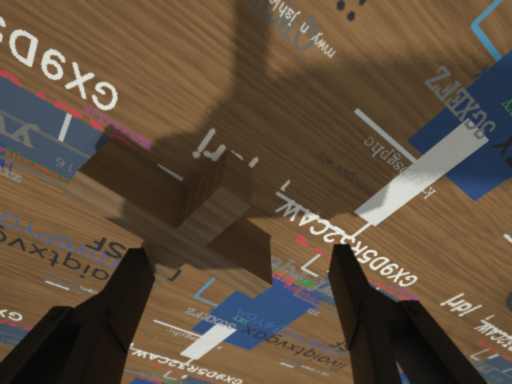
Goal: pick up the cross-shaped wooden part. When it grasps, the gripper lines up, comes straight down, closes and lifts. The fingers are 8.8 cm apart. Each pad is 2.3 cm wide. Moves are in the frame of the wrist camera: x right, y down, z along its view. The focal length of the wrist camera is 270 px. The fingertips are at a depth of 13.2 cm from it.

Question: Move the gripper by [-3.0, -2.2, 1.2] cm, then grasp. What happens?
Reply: It's held firmly, and lifts cleanly.

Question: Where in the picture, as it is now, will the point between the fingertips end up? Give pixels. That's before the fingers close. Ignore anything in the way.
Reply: [185, 215]
